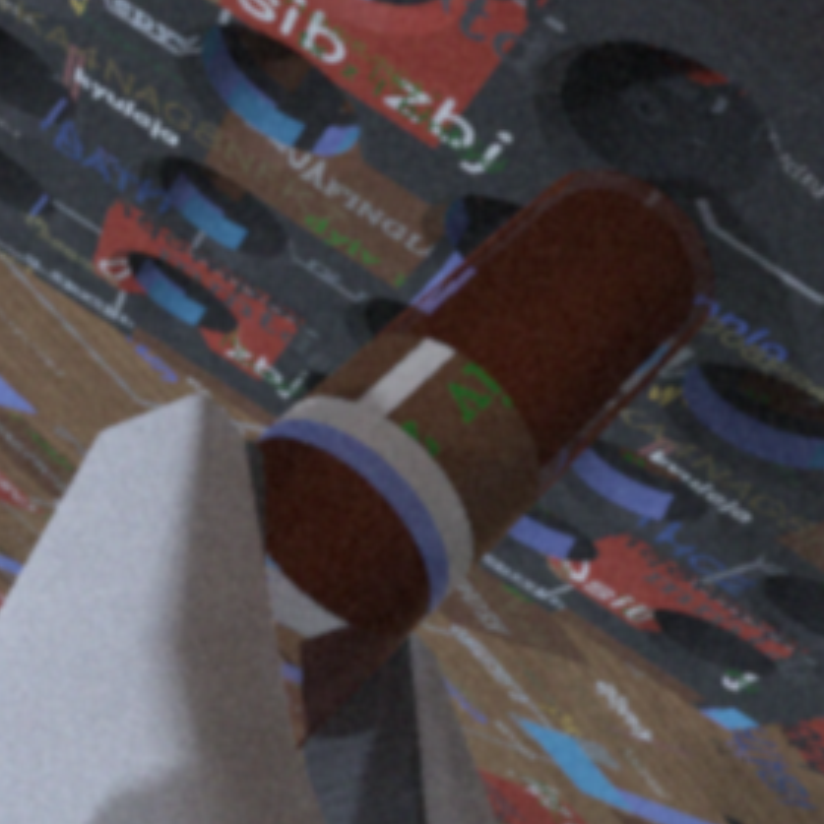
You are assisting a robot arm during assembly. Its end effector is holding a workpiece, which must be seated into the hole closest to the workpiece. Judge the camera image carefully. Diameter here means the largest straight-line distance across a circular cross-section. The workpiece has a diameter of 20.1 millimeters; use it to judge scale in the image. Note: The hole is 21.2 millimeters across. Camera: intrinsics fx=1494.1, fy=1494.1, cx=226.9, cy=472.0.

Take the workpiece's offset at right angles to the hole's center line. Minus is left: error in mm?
3.1 mm
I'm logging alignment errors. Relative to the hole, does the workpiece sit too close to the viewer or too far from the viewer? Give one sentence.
It sits too far from the viewer.
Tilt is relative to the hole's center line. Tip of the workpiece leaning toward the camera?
No
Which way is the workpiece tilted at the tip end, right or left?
Right
